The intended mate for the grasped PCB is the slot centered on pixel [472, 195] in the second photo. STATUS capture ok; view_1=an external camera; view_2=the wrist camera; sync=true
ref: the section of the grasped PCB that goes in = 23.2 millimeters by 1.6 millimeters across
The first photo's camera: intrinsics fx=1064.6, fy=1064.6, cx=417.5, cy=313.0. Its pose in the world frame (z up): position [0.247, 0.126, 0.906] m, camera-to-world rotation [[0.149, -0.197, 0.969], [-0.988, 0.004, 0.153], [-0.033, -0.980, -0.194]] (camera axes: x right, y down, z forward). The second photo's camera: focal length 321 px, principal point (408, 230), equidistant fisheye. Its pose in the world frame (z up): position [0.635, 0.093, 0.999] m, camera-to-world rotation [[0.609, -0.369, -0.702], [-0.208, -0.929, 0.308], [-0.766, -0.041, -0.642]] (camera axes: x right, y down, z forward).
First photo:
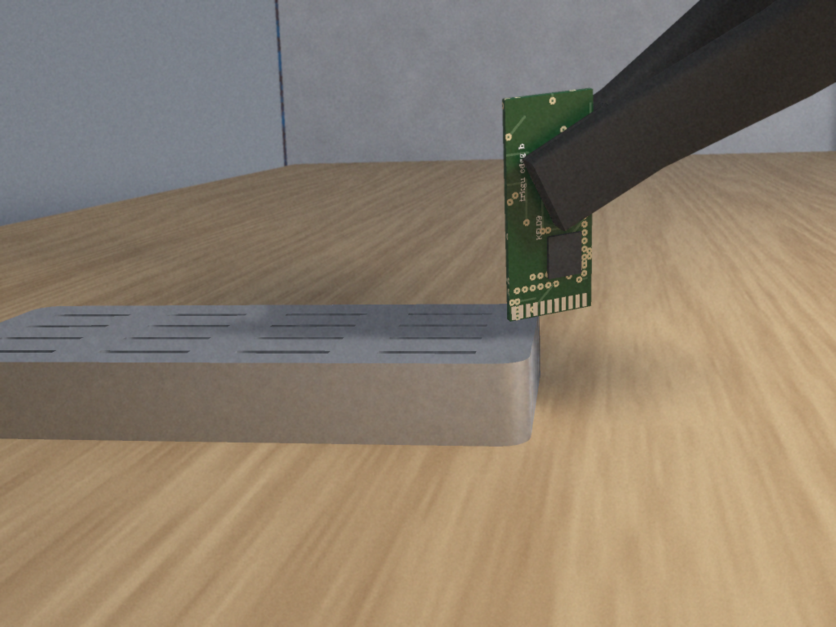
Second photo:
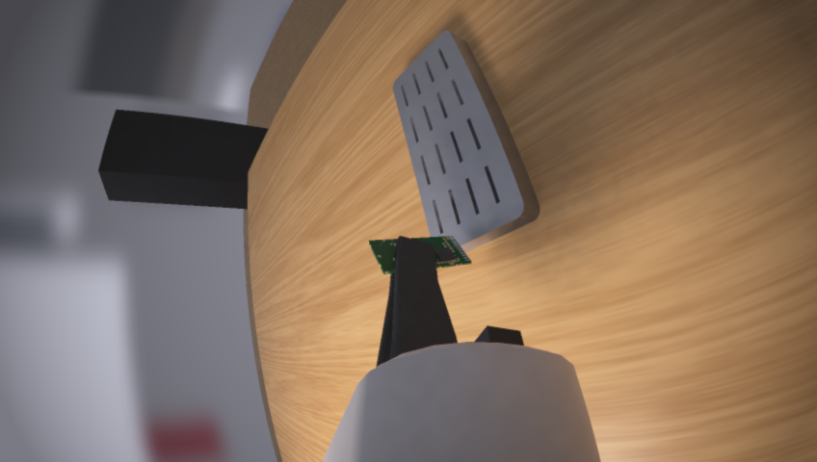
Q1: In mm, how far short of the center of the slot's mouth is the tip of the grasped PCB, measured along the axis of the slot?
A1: 6 mm
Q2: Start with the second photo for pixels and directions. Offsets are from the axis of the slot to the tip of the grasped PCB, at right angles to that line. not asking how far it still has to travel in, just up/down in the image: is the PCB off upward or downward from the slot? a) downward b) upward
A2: a
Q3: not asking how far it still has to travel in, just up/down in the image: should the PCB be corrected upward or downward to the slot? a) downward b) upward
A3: b
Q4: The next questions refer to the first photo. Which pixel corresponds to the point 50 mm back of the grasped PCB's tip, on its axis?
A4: (548, 119)
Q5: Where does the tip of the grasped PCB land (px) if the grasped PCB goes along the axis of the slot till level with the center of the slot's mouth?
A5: (549, 336)
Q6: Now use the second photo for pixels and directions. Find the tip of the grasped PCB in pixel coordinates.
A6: (461, 249)
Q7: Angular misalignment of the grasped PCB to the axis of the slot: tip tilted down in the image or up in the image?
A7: Up
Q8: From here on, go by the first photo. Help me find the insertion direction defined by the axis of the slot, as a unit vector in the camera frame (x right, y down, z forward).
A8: [0.03, 0.98, 0.19]
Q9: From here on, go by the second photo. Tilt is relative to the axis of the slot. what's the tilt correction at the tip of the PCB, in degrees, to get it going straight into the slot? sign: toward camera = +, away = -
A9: -9°
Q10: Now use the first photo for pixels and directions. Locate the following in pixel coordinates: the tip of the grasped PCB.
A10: (549, 313)
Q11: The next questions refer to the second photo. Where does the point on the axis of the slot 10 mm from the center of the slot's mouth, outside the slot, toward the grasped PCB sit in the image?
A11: (461, 193)
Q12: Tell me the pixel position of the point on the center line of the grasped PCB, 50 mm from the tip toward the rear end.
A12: (386, 255)
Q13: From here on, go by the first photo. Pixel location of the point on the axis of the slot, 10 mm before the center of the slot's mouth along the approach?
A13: (441, 289)
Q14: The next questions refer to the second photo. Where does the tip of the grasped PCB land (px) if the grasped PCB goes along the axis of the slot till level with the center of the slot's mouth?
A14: (468, 249)
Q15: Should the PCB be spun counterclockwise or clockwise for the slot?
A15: Clockwise
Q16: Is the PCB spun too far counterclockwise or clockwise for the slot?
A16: Counterclockwise
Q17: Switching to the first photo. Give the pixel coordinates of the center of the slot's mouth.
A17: (442, 325)
